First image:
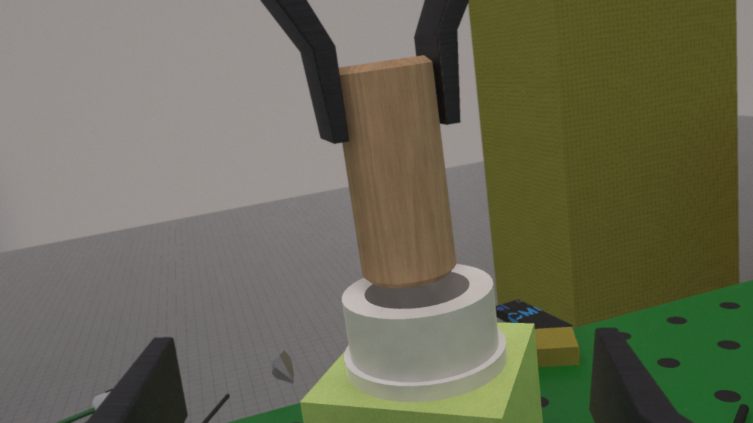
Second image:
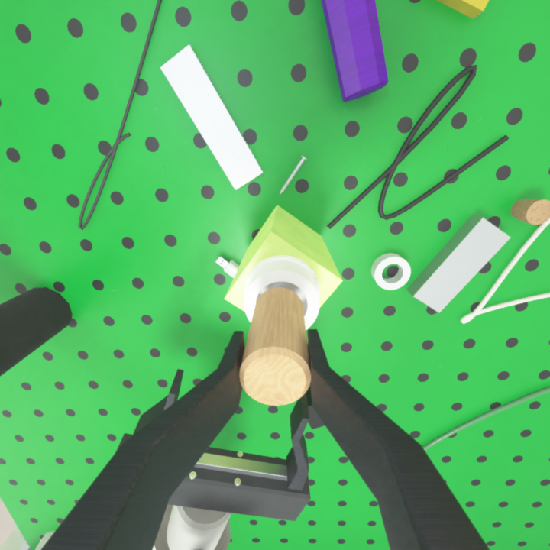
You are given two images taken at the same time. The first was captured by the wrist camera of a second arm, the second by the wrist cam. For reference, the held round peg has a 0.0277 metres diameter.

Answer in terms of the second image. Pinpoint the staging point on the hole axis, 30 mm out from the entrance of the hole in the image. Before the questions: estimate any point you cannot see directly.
[280, 333]

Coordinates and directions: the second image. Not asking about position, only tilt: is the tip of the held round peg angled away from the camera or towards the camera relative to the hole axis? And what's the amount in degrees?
1° away

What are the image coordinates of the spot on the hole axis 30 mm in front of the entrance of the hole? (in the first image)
[403, 188]

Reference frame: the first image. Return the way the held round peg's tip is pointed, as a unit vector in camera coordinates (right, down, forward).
[0.14, 0.97, 0.21]

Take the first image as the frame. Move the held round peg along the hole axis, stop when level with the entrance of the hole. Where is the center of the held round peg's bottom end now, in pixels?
[411, 288]

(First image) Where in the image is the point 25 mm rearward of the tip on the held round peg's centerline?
[398, 190]

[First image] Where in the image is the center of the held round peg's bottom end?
[409, 273]

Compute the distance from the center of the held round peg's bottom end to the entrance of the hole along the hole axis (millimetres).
5

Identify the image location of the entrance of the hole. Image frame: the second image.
[281, 305]

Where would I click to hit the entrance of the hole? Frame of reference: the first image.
[416, 288]

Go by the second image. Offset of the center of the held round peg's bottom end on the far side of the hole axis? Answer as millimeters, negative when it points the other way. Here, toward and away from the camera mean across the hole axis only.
-1

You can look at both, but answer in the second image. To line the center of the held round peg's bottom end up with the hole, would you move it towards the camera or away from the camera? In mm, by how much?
1 mm away

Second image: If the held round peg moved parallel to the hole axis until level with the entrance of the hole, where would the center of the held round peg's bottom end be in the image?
[279, 304]

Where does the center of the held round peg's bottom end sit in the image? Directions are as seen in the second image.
[279, 308]
